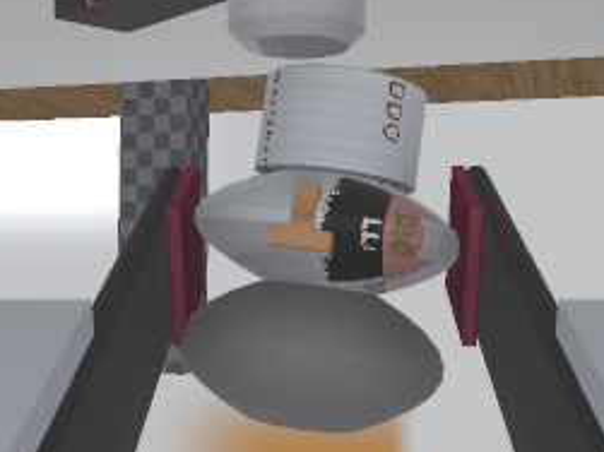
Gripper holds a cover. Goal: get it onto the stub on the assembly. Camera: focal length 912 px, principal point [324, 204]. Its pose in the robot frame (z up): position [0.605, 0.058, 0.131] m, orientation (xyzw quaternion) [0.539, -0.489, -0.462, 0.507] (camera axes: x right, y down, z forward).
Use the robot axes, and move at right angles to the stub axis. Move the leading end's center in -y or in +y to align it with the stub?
+y
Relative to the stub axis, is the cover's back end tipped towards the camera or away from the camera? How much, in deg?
towards, 3 deg
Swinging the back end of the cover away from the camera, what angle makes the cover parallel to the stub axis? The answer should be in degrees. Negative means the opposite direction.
+3
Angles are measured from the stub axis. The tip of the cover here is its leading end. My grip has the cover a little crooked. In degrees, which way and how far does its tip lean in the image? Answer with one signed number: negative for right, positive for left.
-8°
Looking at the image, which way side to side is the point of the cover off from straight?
Right
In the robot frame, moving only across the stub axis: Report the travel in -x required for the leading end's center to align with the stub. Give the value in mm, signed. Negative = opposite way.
-9.1
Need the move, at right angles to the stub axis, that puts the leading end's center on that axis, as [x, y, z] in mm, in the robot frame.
[9.1, 7.3, 0.0]
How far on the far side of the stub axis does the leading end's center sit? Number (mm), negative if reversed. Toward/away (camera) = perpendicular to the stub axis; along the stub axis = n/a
+9.7
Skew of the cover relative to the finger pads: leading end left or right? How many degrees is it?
right, 8 deg
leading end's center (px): [347, 87]
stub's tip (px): [296, 47]
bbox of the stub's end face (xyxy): [244, 34, 349, 58]
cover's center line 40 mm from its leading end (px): [305, 392]
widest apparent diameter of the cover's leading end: 160 px
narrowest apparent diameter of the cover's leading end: 39 px
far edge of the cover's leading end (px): [344, 104]
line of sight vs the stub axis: 77 deg
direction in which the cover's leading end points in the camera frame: [0.14, -0.98, 0.11]
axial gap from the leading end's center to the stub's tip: 3.0 mm
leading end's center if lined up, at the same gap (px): [296, 71]
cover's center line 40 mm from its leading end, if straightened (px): [347, 393]
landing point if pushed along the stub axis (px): [347, 64]
